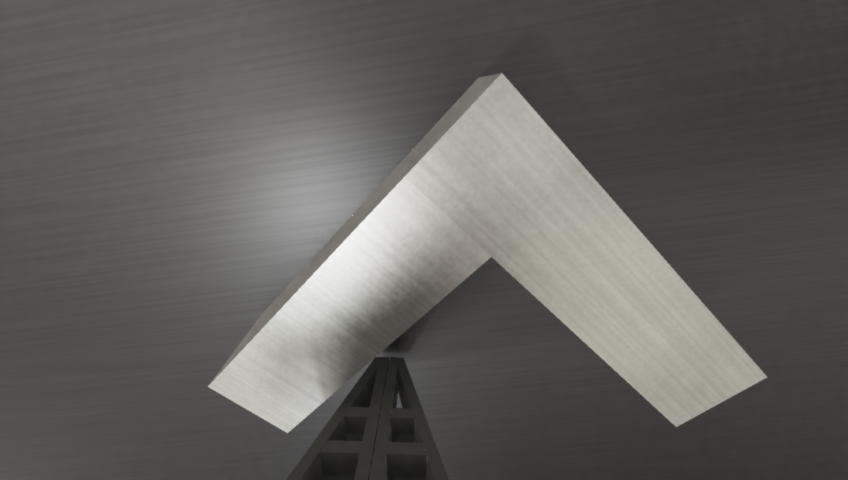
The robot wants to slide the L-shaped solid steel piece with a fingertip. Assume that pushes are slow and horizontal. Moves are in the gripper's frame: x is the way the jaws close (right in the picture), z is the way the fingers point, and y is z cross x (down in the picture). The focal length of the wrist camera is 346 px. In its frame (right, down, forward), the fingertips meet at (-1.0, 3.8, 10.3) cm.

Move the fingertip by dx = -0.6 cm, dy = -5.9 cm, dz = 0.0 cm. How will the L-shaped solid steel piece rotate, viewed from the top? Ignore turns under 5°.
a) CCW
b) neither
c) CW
c
